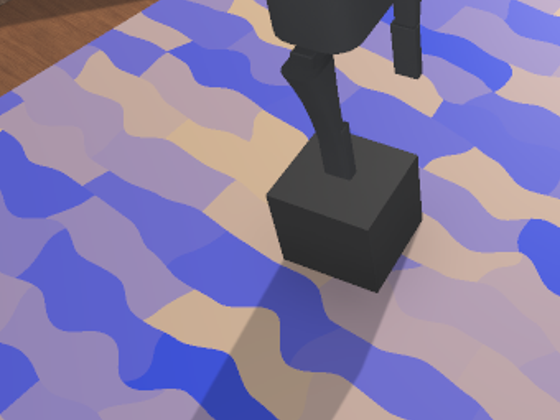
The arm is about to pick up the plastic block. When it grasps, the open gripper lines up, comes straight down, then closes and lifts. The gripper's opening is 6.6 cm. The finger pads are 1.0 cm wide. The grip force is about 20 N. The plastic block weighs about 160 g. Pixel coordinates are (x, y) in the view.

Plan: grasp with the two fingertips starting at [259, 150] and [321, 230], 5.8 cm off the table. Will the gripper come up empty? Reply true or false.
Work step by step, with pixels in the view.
Way in: clear.
Between the pads: nothing. They close 0.4 cm short of it.
Answer: true
